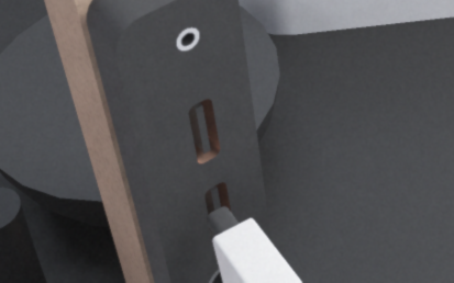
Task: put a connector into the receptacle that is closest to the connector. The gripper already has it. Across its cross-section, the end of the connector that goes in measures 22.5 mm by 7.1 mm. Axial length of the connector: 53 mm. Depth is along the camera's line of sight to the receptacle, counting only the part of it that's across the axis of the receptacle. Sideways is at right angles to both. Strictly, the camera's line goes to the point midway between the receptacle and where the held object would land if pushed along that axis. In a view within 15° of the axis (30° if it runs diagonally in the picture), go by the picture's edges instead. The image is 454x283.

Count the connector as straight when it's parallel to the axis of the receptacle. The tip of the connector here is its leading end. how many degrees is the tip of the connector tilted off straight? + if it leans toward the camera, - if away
-8°

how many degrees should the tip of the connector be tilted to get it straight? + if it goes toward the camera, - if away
+8°

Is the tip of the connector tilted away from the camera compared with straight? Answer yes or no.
yes

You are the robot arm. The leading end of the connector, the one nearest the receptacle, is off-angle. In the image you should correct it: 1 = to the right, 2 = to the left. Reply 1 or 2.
2

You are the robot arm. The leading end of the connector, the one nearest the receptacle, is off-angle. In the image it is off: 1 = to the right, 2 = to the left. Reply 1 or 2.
1

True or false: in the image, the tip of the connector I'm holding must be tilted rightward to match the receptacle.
False

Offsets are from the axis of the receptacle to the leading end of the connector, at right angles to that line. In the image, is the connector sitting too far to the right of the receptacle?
No

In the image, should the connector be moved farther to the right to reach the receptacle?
Yes
